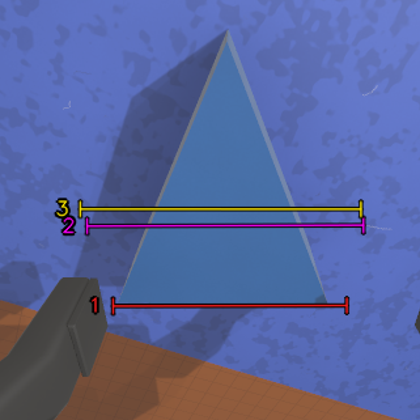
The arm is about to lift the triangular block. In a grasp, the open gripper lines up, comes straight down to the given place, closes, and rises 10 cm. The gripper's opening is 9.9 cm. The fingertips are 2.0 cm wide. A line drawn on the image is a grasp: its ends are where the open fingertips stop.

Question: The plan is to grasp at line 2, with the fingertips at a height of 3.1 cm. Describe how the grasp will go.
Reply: It's held firmly, and lifts cleanly.
